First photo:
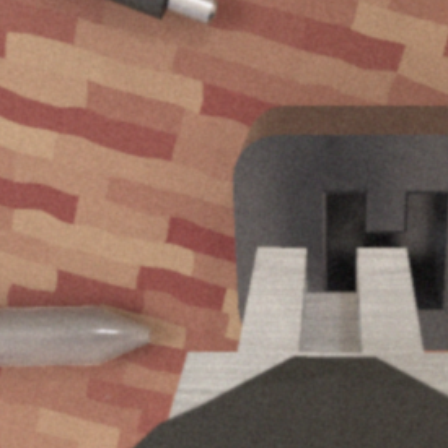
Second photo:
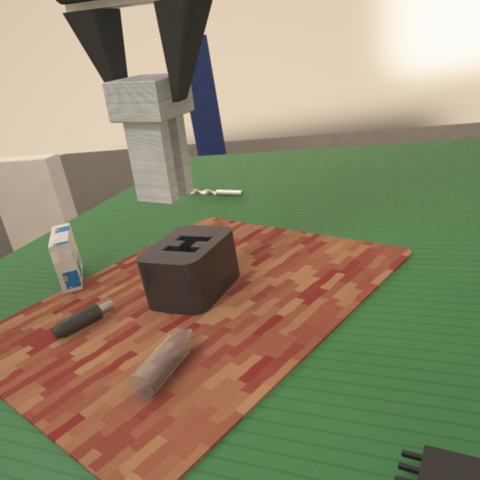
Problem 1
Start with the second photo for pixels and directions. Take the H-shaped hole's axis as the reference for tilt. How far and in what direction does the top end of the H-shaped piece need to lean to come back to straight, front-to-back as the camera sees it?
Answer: 3° away from the camera

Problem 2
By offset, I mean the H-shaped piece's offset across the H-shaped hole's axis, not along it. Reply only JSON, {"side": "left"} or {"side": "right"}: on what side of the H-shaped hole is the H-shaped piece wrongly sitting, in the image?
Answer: {"side": "left"}

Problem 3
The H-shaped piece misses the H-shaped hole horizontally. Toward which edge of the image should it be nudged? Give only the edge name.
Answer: right

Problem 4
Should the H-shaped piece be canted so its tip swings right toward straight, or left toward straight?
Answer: Right

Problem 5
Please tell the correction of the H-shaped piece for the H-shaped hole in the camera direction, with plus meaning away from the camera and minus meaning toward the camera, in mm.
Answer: +11.7 mm

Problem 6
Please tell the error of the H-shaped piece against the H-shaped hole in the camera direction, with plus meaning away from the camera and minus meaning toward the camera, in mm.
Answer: -11.7 mm

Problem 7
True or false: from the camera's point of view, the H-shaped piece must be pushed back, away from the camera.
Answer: True
